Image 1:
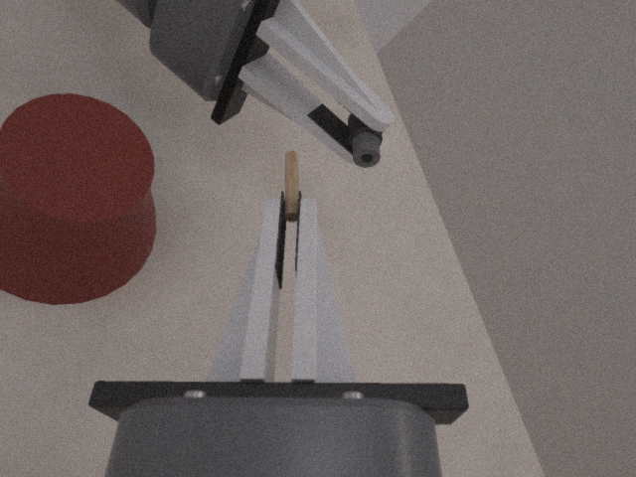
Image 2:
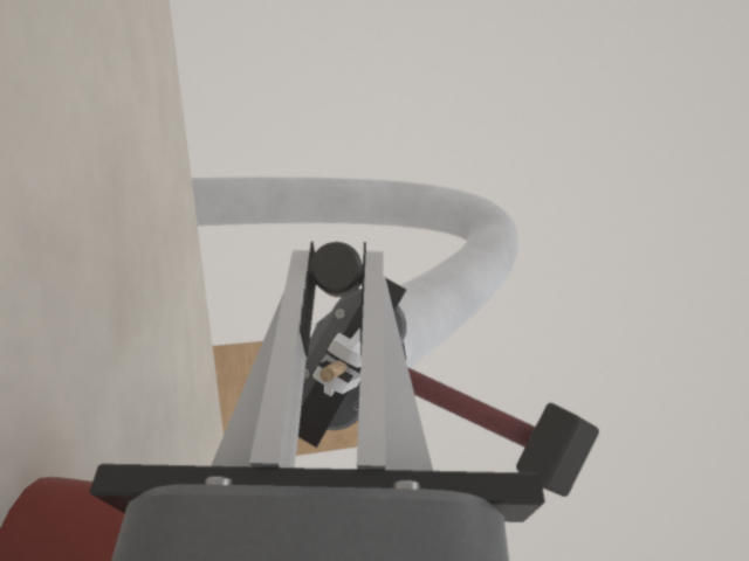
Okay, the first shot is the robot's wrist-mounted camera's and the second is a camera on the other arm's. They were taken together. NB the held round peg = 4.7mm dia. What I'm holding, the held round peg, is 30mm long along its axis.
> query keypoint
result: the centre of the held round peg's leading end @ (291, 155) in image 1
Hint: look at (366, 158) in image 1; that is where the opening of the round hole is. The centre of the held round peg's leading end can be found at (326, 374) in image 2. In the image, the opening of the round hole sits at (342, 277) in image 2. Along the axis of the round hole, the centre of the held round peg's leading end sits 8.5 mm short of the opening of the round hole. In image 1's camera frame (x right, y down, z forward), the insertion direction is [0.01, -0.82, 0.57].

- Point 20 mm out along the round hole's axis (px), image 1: (369, 197)
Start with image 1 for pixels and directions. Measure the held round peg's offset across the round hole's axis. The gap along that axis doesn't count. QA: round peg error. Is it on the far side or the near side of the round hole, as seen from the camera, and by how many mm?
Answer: Near side, 10.4 mm
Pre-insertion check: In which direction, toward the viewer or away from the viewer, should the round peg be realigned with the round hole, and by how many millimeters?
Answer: Away from the viewer, 10.4 mm
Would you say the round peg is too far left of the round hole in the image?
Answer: Yes
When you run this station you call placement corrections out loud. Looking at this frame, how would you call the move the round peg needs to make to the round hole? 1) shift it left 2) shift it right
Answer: 2
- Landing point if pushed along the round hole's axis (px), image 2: (323, 376)
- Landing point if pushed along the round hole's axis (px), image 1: (292, 139)
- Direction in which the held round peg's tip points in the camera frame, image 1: [-0.05, -0.79, 0.61]
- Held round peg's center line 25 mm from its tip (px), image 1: (292, 206)
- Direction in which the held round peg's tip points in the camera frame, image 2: [-0.08, -0.08, -0.99]
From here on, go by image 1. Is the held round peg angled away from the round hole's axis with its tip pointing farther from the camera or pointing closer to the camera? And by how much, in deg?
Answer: Farther, 3°
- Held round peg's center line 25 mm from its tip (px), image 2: (338, 367)
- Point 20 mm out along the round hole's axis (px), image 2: (346, 284)
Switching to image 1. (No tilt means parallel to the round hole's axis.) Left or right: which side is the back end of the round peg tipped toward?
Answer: Right
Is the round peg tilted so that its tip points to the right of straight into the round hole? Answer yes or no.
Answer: no
